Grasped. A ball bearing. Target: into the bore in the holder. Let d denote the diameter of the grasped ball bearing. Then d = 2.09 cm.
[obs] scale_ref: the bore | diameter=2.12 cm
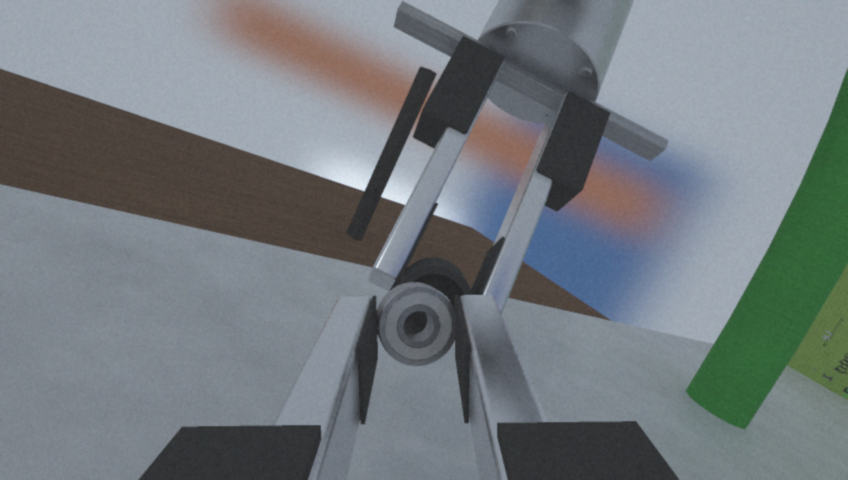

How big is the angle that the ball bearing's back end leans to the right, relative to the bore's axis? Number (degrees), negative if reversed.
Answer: 10
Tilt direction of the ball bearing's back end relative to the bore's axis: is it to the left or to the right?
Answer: Right
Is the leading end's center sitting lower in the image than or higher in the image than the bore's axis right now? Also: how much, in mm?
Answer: 1.7 mm higher
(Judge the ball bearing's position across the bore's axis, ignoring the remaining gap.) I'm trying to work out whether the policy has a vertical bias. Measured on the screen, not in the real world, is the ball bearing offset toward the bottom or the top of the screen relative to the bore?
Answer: Top
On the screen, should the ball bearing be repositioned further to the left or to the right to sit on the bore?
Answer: It should be repositioned further to the right.
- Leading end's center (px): [413, 320]
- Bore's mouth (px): [434, 305]
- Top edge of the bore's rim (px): [434, 273]
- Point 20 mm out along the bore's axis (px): [435, 320]
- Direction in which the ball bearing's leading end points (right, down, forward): [-0.18, -0.03, 0.98]
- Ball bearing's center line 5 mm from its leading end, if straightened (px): [412, 324]
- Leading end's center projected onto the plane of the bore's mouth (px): [414, 300]
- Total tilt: 11°
